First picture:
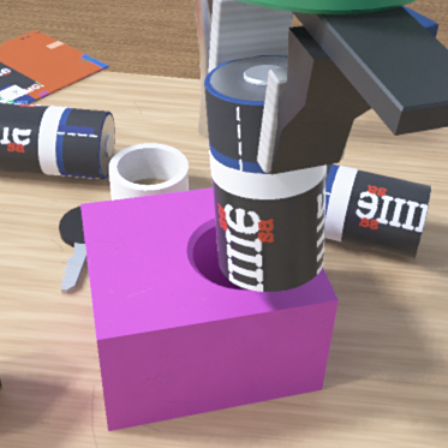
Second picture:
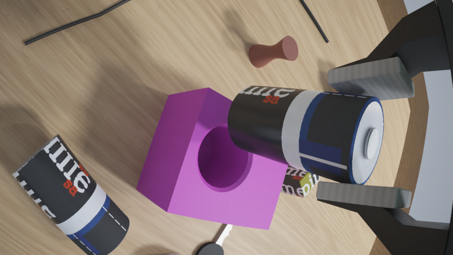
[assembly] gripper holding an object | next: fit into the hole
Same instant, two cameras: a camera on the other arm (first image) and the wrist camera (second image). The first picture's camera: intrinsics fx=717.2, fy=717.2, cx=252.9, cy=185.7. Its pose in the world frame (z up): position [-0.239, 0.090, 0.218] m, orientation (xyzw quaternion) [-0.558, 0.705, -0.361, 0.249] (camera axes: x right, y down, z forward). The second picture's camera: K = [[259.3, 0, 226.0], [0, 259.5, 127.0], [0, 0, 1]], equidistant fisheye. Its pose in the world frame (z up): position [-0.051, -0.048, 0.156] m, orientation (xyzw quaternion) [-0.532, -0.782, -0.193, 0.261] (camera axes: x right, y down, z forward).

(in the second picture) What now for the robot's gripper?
Swing the object's back end 8 deg up in the image, pivoting on its tip. Move the object 21 mm down in the image and 2 mm toward the camera. Then guide it straight in.
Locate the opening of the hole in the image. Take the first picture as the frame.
(242, 249)
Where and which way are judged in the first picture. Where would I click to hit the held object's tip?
(271, 258)
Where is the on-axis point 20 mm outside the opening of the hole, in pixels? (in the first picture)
(245, 205)
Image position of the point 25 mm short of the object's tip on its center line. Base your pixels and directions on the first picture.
(269, 190)
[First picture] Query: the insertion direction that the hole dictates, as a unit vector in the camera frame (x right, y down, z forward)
[-0.05, 0.79, 0.62]
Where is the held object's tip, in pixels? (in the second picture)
(253, 118)
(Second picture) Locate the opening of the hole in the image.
(227, 157)
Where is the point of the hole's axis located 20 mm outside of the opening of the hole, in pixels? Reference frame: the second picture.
(252, 161)
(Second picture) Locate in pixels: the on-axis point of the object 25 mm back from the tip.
(292, 126)
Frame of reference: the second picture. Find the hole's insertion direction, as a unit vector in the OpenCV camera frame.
[-0.61, -0.02, 0.79]
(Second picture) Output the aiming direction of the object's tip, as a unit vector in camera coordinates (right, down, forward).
[-0.61, -0.16, 0.77]
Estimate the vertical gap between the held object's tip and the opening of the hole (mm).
15
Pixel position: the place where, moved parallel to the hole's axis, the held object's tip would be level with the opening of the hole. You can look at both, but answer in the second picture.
(234, 118)
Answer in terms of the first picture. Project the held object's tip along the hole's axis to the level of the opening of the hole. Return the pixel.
(268, 291)
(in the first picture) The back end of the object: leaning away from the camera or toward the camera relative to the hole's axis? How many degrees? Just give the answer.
6 deg away
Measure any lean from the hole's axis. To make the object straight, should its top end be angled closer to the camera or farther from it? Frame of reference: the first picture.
It should be angled closer to the camera.
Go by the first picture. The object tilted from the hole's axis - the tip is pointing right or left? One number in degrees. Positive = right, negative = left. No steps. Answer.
5
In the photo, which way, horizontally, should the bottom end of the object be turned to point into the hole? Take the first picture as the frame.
Left
